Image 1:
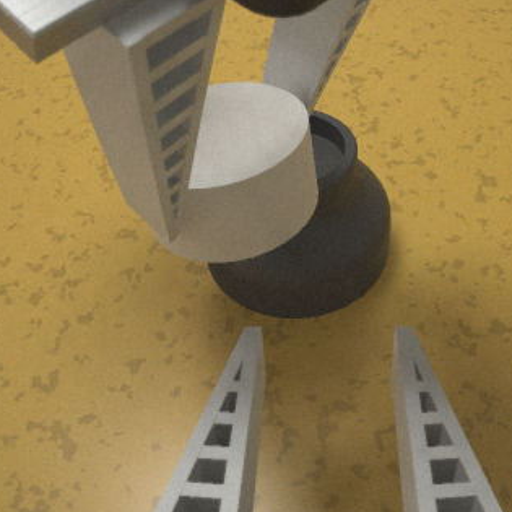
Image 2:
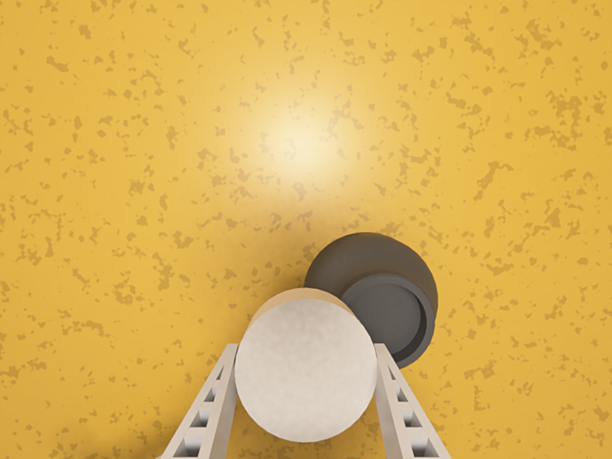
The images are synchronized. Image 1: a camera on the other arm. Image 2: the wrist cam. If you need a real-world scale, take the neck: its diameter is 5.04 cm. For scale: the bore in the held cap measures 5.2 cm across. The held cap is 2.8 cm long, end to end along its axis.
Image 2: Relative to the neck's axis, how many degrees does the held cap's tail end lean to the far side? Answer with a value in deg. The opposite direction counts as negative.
-6
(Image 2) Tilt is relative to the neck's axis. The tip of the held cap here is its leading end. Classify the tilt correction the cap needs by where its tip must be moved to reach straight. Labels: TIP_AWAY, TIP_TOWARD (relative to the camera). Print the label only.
TIP_TOWARD
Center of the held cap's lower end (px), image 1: [232, 200]
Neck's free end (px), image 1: [290, 146]
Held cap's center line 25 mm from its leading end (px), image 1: [216, 136]
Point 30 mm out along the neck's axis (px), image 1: [285, 79]
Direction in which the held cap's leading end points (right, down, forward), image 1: [0.09, 0.82, 0.56]
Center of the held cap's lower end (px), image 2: [304, 347]
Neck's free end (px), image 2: [384, 324]
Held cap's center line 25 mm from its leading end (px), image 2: [306, 367]
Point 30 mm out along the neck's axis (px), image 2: [402, 351]
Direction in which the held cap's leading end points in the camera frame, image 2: [-0.04, 0.01, 1.00]
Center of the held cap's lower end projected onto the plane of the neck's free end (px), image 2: [303, 339]
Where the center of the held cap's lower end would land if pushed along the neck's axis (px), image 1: [235, 219]
